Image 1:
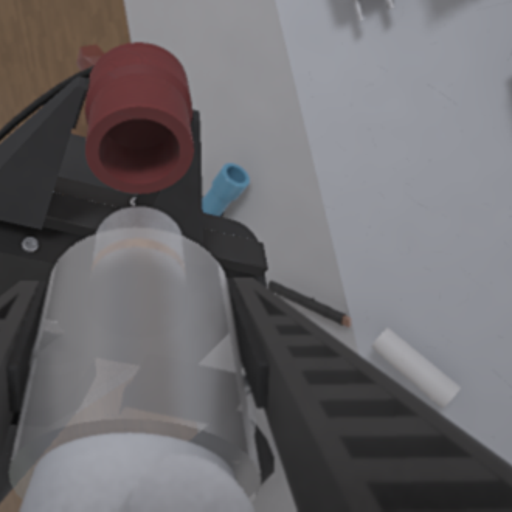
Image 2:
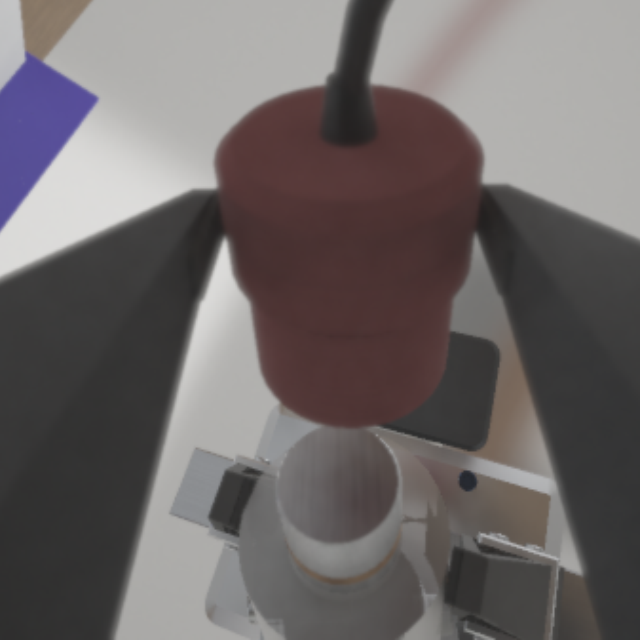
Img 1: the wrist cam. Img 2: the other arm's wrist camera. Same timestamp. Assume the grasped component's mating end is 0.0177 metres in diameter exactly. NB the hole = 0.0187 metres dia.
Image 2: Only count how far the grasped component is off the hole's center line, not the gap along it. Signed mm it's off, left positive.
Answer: 2.5 mm
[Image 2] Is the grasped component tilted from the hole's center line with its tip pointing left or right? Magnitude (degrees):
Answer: 2° left
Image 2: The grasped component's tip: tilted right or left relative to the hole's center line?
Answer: left
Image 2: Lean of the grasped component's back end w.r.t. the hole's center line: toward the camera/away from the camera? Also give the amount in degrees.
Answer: 2° away
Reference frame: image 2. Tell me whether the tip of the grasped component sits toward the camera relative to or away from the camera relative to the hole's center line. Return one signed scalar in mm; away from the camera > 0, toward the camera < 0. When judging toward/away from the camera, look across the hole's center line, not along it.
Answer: -7.5
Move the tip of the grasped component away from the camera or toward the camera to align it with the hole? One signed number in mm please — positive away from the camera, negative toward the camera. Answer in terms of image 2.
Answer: +7.5
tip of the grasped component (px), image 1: (139, 238)
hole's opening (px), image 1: (139, 152)
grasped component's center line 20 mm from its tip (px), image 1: (137, 320)
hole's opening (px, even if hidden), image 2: (352, 344)
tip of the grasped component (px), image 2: (338, 479)
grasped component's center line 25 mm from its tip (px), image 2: (347, 558)
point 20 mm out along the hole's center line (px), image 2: (353, 434)
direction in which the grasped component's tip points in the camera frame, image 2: [-0.05, -0.81, -0.59]
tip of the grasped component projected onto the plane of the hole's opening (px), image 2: (334, 393)
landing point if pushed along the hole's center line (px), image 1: (138, 179)
